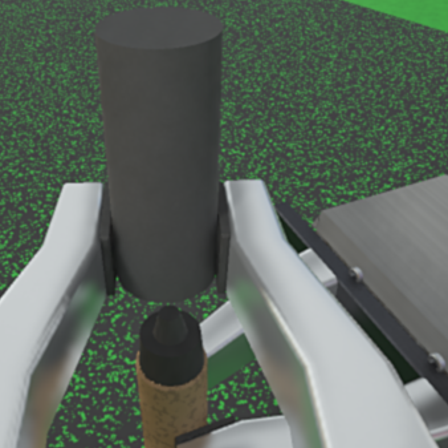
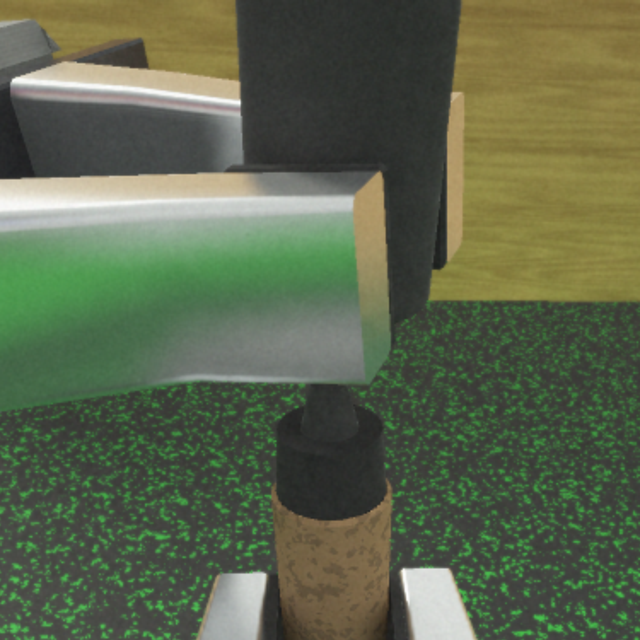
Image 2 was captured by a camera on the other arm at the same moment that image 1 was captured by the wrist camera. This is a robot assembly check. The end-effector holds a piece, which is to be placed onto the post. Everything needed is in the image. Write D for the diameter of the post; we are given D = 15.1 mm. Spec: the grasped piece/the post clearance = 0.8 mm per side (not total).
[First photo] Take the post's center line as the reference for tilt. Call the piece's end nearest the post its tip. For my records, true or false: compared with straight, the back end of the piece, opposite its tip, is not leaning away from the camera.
False
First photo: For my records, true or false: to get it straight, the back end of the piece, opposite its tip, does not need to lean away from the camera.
True
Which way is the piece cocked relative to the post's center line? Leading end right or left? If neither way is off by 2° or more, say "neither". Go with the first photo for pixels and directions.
neither
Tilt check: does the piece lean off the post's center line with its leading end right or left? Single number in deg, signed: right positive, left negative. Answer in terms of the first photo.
-1
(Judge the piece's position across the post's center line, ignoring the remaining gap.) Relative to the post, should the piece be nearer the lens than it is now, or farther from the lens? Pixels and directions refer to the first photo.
Nearer
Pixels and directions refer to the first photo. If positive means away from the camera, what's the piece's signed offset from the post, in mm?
+2 mm
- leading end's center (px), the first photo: (166, 269)
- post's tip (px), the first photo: (169, 312)
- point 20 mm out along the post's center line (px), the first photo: (165, 241)
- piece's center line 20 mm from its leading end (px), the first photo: (163, 186)
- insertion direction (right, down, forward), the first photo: [0.03, 0.79, 0.61]
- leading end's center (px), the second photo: (339, 291)
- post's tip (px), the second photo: (328, 382)
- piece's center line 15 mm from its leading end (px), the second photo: (344, 140)
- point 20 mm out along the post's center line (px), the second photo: (323, 205)
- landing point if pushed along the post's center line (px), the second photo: (341, 383)
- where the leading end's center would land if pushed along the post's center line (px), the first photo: (168, 307)
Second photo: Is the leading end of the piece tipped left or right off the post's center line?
left
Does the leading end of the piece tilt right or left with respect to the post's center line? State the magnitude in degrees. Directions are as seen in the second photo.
3° left
